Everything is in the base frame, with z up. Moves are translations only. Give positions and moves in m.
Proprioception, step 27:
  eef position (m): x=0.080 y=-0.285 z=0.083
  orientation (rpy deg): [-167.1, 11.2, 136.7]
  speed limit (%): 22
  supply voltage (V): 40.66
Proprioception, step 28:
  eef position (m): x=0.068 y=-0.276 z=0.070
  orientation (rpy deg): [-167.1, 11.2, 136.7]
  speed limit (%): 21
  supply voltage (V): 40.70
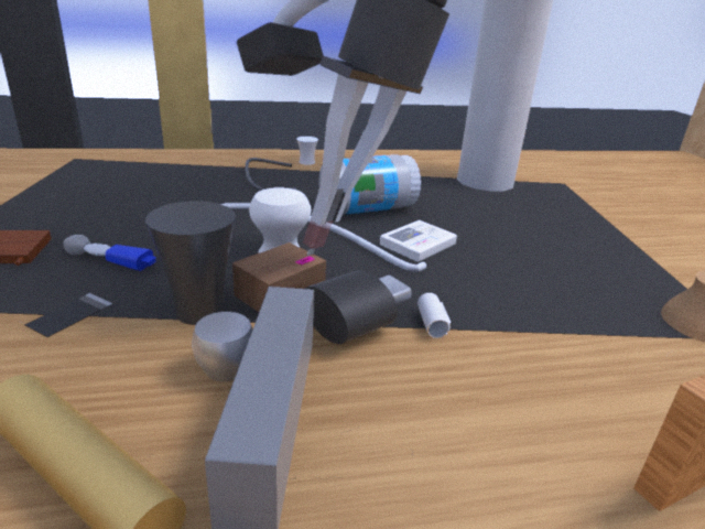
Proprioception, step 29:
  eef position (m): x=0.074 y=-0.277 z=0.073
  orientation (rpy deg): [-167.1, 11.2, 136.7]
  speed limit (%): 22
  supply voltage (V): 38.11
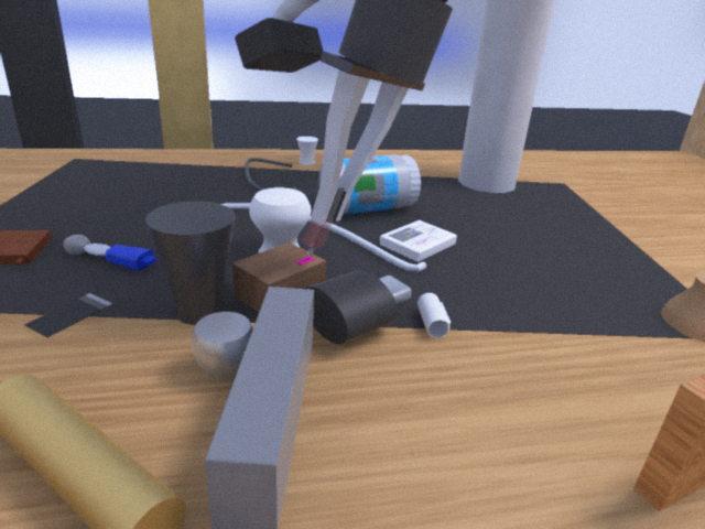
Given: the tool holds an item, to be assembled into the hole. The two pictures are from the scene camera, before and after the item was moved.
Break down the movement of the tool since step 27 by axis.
x=-0.006 y=0.008 z=-0.010
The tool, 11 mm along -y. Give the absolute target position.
x=0.074 y=-0.288 z=0.073
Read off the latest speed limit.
22%
